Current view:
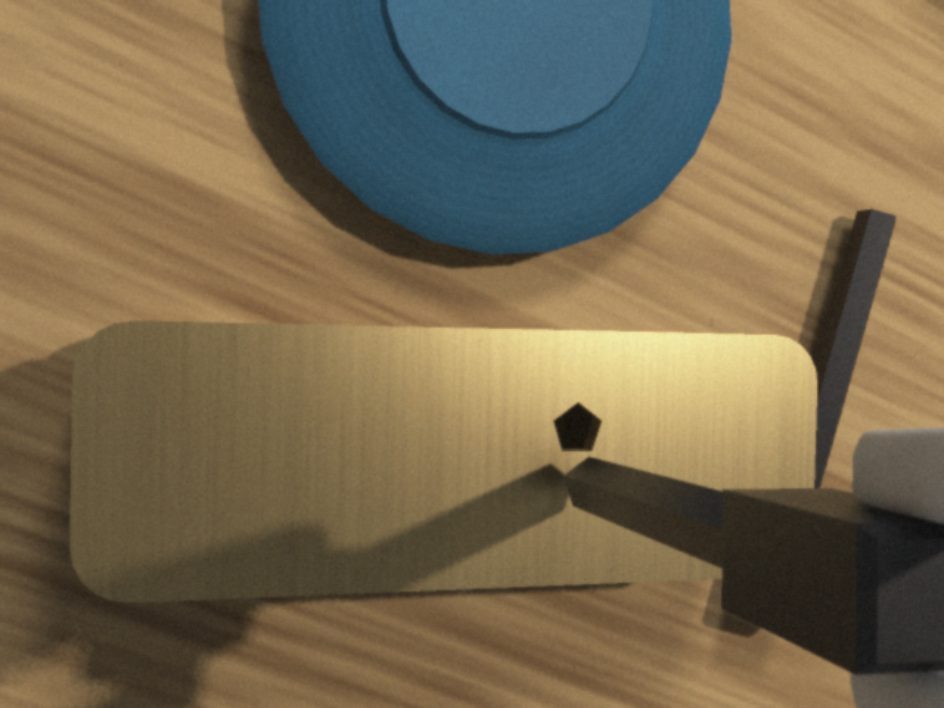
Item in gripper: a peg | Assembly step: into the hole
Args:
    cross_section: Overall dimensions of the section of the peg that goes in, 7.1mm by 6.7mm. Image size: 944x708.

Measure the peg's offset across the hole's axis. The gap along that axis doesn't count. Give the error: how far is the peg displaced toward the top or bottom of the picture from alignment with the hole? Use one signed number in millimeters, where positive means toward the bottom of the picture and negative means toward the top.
+6.7 mm
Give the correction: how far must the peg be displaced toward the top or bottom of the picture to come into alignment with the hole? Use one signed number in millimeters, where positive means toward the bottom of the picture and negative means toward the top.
-6.7 mm
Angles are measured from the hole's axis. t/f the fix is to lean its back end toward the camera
false
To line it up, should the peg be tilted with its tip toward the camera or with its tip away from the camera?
Tilt it 3° with its tip toward the camera.
